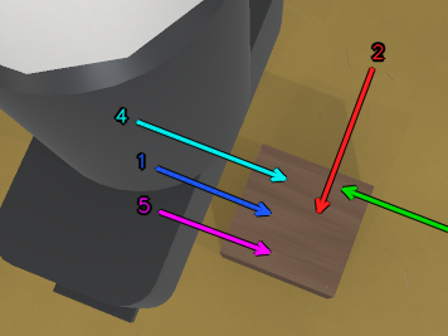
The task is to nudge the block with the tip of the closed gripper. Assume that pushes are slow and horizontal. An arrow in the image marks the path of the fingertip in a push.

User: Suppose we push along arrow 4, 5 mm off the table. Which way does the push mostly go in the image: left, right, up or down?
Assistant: right

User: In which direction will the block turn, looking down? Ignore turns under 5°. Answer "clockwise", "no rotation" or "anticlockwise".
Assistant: clockwise
